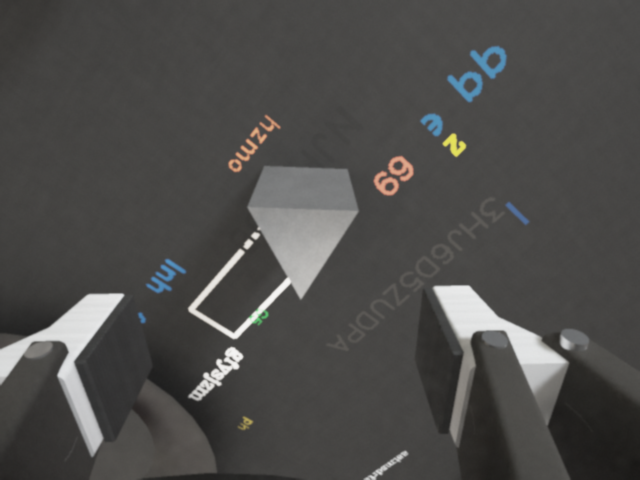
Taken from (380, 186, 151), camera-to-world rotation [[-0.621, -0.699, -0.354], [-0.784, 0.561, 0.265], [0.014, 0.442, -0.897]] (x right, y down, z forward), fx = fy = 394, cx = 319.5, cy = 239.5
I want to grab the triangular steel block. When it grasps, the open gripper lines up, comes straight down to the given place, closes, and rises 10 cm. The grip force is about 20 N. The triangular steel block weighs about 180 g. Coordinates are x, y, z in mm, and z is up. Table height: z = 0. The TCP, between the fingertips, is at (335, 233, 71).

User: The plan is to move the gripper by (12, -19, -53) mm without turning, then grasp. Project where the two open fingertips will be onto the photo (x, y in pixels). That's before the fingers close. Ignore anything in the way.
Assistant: (213, 185) and (411, 181)

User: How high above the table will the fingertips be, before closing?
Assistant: 18 mm

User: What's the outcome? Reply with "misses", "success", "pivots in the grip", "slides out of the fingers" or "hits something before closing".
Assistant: success

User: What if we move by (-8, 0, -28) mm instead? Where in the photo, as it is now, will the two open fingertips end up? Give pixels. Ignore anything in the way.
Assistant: (196, 290) and (410, 285)

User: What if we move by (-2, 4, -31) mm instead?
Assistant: (176, 279) and (388, 274)
